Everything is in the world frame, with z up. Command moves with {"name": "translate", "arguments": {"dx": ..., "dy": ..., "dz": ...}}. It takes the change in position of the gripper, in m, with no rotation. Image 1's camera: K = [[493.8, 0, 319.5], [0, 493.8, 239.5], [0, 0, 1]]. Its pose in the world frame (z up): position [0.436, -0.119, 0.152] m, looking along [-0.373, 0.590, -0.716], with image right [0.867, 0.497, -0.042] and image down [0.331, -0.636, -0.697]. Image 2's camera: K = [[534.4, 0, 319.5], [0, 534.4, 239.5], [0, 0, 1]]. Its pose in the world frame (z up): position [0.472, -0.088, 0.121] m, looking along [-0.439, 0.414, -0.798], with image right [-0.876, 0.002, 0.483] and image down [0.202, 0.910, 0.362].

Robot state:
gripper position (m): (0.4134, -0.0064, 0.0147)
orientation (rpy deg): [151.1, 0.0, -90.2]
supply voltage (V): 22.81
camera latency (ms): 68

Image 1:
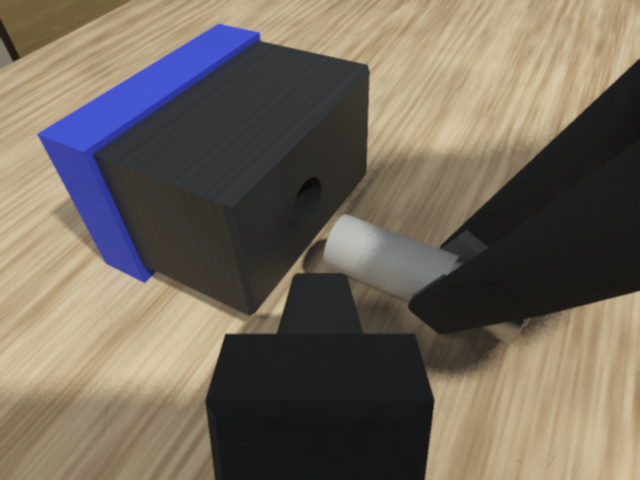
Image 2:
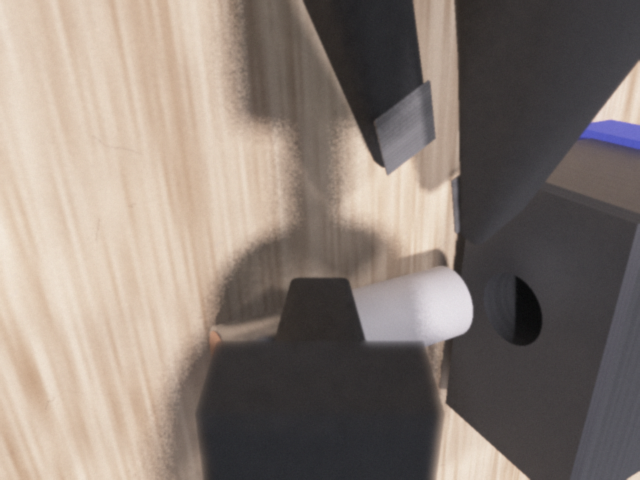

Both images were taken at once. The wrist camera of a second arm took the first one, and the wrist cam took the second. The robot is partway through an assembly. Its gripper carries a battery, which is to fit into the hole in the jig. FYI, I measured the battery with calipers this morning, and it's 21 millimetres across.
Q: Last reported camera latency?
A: 68 ms
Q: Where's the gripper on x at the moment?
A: 0.4134
